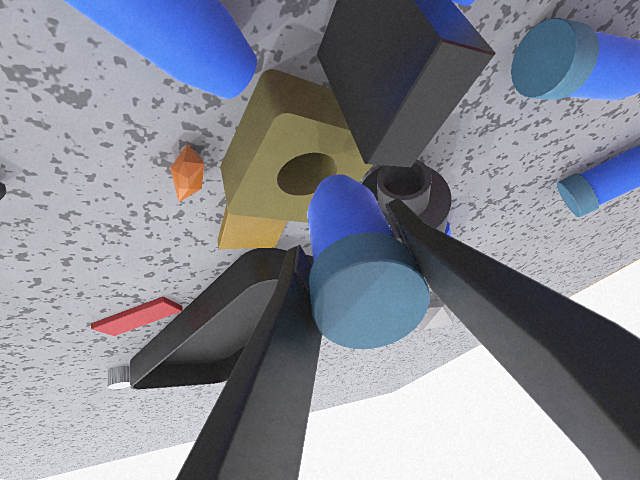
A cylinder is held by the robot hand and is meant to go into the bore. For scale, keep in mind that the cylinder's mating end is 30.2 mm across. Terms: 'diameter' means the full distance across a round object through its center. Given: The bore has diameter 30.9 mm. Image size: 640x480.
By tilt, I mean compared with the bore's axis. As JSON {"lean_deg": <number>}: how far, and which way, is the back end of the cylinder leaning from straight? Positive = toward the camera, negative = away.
{"lean_deg": 28}
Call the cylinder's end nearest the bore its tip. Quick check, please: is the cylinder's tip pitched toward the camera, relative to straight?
No
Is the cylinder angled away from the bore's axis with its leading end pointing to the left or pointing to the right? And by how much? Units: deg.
Right, 2 degrees
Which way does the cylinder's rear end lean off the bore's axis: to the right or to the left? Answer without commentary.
Left
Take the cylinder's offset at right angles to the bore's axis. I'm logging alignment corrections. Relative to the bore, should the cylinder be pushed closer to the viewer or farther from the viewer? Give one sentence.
It should be pushed farther from the viewer.
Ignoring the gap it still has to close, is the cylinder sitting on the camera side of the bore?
Yes
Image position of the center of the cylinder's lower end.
[337, 195]
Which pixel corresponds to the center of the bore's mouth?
[307, 175]
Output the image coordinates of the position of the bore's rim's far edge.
[314, 192]
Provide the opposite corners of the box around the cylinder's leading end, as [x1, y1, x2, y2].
[315, 174, 359, 214]
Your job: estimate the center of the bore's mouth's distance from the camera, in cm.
19.2 cm
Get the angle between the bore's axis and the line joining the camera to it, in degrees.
50 degrees
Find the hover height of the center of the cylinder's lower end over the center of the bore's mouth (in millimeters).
19.7 mm
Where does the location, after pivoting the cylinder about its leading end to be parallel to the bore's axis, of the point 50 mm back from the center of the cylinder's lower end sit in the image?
[372, 291]
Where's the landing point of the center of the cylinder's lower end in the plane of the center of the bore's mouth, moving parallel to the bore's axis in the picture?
[326, 164]
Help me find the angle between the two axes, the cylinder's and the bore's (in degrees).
28 degrees
